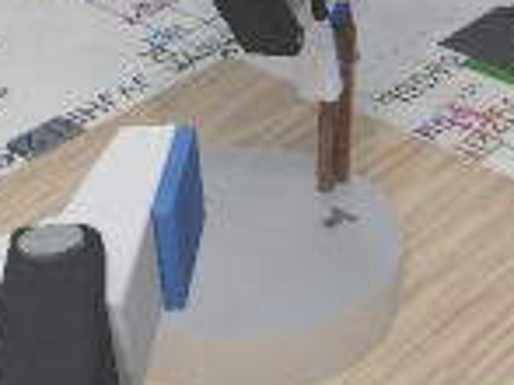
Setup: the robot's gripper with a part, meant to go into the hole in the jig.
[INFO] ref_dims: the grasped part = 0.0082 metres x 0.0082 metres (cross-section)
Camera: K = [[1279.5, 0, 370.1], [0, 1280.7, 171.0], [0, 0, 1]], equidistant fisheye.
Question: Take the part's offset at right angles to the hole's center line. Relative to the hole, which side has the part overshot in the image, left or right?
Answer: Left
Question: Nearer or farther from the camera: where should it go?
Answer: nearer
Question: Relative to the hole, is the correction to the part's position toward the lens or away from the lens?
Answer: Toward the lens
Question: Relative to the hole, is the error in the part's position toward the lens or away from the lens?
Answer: Away from the lens
